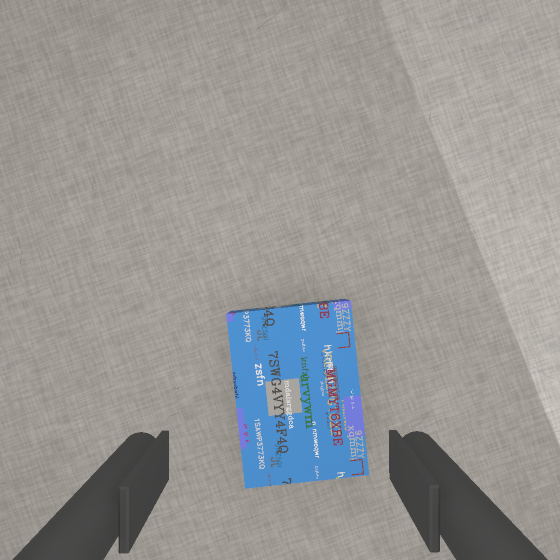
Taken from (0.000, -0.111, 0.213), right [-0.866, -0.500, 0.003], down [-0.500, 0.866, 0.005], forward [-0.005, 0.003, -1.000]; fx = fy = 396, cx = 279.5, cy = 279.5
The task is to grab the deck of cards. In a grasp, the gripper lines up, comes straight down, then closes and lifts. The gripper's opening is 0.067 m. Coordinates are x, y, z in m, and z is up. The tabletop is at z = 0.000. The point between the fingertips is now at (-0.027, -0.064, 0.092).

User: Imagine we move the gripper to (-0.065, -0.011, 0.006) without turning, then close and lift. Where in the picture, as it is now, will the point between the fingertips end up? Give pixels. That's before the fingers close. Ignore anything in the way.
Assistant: (291, 505)

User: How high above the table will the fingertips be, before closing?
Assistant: 0.006 m

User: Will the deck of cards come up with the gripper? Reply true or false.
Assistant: false

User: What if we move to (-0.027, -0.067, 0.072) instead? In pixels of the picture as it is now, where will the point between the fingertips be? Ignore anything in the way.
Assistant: (284, 420)
